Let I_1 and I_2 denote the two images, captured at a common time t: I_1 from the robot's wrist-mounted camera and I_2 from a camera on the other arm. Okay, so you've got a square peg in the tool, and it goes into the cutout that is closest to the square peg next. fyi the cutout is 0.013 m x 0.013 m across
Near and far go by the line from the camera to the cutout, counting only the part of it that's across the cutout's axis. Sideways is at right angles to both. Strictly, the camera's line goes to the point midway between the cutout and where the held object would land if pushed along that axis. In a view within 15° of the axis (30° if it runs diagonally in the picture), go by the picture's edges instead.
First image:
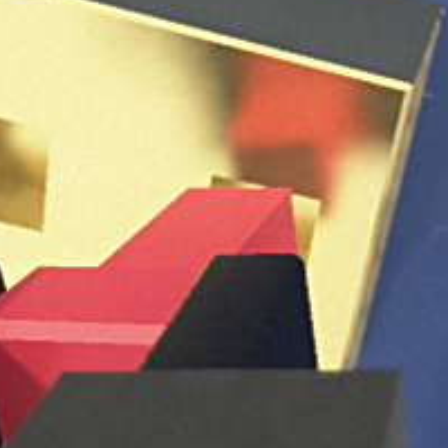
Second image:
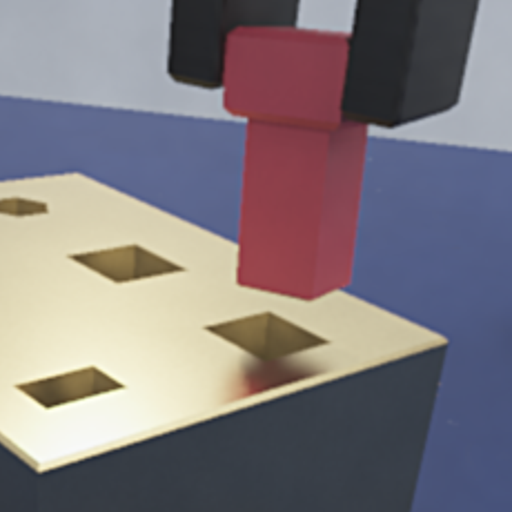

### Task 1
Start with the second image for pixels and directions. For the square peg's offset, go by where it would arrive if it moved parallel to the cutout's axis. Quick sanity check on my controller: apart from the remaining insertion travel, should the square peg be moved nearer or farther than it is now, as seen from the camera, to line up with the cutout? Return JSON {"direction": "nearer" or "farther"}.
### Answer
{"direction": "nearer"}
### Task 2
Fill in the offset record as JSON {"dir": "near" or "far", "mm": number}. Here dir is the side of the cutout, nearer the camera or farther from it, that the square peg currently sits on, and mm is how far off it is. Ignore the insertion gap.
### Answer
{"dir": "far", "mm": 2.7}
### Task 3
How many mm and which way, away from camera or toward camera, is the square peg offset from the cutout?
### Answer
2.7 mm away from the camera.
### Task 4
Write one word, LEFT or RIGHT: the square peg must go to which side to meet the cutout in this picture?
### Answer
LEFT
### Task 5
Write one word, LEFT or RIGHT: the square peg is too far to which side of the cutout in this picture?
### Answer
RIGHT
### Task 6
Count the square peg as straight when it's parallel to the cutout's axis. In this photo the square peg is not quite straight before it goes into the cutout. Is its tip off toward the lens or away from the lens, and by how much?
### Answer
Toward the lens, 5°
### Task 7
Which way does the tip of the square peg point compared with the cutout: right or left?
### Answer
Right
